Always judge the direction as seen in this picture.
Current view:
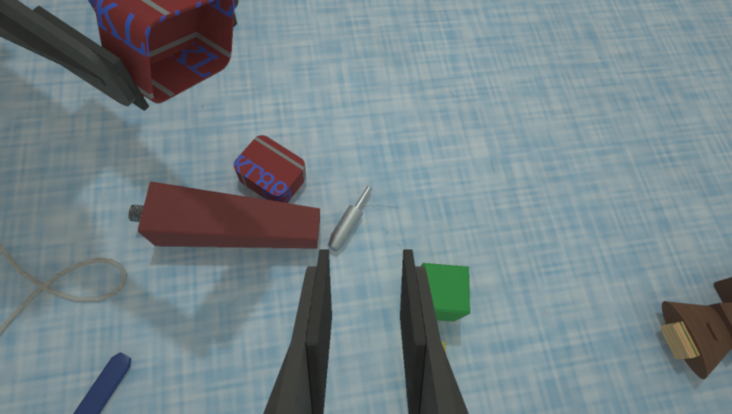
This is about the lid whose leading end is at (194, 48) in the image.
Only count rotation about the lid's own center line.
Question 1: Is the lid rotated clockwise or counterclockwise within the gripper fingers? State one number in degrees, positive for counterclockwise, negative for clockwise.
-21

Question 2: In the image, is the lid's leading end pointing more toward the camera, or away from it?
toward

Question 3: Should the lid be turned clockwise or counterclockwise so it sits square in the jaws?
counterclockwise
